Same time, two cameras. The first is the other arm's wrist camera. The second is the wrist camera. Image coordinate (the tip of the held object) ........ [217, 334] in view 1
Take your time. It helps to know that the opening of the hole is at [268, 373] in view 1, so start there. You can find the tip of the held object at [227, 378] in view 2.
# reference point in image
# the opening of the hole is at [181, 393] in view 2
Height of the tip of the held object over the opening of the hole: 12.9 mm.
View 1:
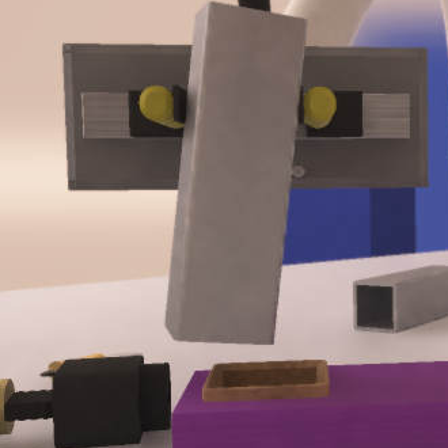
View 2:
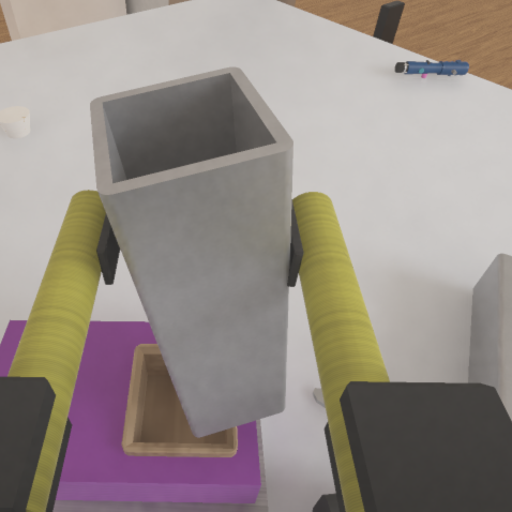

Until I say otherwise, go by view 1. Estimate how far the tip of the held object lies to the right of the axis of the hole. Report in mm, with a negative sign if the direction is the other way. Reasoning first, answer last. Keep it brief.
Bottom at [217, 334], hole at [268, 373]
Gap along the axis ≈ 12.9 mm
Pushed straight in, it lands at [219, 374]
Its miss has a component of 49.6 px to the left
Scale that way ≈ 3.22 px/mm
Offset = 49.6 / 3.22 = 15.4 mm
Answer: -15.4
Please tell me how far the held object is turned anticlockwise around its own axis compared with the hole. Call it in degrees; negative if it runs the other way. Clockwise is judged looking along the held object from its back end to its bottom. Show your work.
Across its bottom, its midline runs from [168, 332] to [265, 336]
Matched to the hole, that would run from [169, 330] to [266, 338]
So it's rolled about 14° anticlockwise
Answer: 14
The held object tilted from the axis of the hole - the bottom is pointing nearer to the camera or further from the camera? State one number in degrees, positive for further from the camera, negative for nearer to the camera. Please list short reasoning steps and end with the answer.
If it were straight, the held object would be seen about 80° from end-on
It's seen about 80° from end-on
Its back end leans 80 - 80 = 0°
Answer: 0
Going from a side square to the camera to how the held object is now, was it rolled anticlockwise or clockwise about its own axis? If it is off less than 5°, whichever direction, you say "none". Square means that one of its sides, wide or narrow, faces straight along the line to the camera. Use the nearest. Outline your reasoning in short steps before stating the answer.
Across its bottom, its midline runs from [168, 332] to [265, 336]
Square to the camera, that would run from [168, 330] to [266, 338]
So it's rolled about 10° anticlockwise
Answer: Anticlockwise
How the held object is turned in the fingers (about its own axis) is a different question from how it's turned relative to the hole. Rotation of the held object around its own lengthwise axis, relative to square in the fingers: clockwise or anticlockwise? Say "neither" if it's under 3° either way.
Anticlockwise
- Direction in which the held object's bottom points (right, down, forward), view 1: [-0.11, 0.99, 0.05]
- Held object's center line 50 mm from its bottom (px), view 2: [211, 290]
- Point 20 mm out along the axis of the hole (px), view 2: [179, 366]
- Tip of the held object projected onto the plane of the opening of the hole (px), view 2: [225, 395]
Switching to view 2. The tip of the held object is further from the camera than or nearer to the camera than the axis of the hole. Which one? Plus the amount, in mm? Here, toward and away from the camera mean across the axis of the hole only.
Nearer, 0.4 mm
